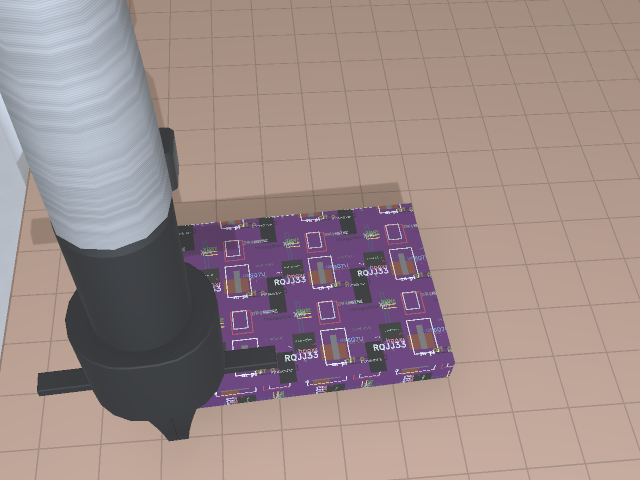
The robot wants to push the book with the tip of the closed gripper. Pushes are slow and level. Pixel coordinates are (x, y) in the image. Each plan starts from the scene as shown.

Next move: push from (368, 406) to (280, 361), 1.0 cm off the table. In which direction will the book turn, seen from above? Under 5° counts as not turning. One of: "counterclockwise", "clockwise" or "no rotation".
clockwise

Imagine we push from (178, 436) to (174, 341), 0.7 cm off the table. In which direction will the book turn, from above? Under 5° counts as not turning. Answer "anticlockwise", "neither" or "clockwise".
clockwise

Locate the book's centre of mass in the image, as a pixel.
(292, 300)

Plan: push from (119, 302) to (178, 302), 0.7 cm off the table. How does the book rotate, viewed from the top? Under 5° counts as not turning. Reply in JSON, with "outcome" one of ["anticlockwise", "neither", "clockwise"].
{"outcome": "neither"}

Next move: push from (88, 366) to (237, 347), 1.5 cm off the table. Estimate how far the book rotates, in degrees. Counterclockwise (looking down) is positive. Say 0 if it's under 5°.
11

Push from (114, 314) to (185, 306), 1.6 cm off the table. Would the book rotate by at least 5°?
No.
